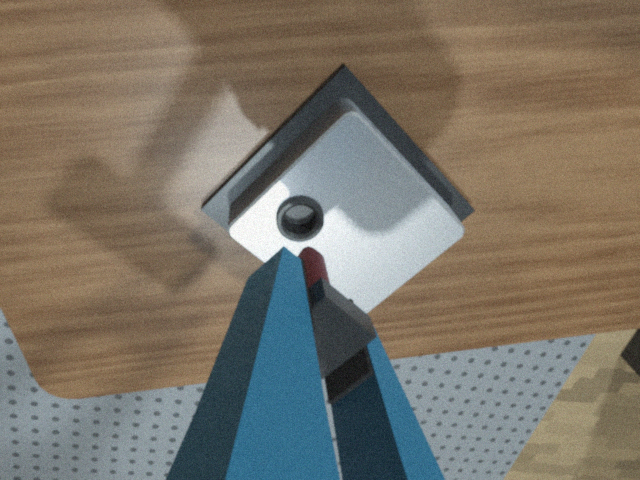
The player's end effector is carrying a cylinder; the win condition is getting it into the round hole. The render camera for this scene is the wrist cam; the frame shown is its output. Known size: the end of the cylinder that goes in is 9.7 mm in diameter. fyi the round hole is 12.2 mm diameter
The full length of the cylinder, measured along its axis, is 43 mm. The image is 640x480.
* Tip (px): (308, 253)
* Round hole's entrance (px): (300, 221)
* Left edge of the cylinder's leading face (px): (300, 254)
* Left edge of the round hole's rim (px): (284, 224)
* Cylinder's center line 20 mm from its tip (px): (314, 288)
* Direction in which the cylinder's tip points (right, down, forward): [-0.11, -0.50, 0.86]
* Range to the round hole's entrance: 18.7 cm
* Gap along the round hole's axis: 23.4 mm
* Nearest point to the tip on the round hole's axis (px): (306, 254)
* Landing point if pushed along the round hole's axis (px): (302, 220)
